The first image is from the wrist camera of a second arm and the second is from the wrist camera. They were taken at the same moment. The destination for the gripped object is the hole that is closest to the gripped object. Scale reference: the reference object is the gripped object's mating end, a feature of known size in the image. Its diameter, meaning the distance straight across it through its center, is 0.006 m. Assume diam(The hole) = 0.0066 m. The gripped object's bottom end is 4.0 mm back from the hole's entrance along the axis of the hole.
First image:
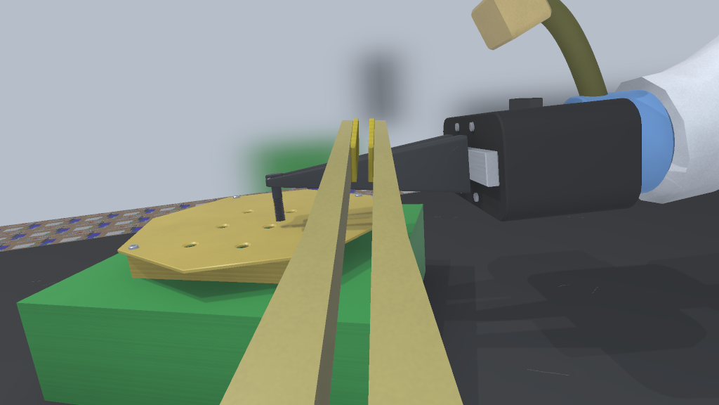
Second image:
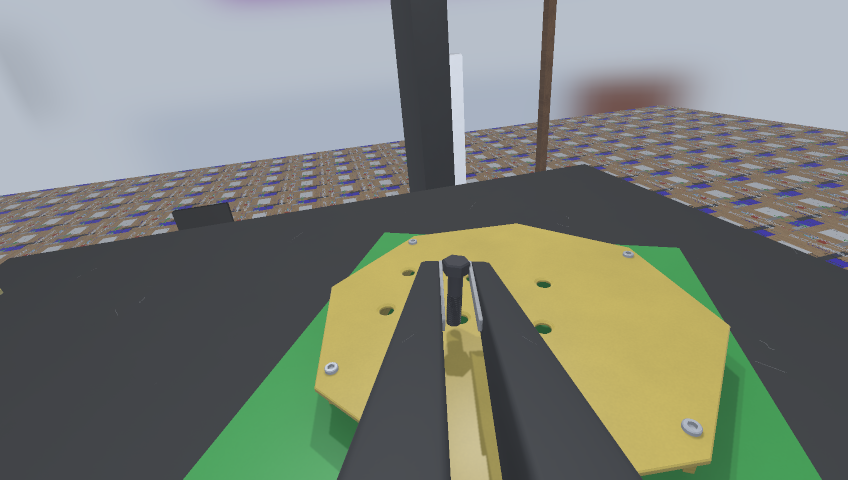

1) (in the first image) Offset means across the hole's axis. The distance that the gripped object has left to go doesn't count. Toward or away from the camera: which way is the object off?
Toward the camera
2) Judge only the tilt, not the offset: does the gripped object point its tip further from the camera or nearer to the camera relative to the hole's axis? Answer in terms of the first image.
Nearer
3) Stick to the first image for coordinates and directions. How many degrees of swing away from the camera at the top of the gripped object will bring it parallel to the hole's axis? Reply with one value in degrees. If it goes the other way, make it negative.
-5
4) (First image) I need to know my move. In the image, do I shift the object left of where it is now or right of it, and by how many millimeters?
Left of it, 7.2 mm
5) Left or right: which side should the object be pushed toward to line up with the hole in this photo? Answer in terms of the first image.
left
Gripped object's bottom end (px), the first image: (280, 220)
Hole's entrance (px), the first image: (269, 226)
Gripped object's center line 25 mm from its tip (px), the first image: (275, 179)
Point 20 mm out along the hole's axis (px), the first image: (265, 194)
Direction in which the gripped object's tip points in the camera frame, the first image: [0.10, 0.98, 0.16]
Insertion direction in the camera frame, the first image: [0.07, 0.97, 0.24]
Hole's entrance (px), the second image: (460, 317)
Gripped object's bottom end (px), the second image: (453, 322)
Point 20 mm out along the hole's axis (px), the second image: (458, 277)
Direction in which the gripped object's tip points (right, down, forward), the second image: [0.00, 0.91, 0.43]
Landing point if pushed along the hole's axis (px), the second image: (453, 330)
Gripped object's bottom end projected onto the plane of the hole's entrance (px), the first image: (281, 226)
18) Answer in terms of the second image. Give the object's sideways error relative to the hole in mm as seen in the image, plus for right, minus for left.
-2.9 mm
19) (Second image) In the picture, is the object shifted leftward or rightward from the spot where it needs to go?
It's shifted leftward.
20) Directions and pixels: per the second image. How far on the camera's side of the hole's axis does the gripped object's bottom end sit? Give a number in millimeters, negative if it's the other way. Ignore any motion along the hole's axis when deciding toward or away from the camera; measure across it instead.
+8.1
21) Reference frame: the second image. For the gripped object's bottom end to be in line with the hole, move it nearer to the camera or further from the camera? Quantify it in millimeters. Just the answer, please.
Further, 8.1 mm
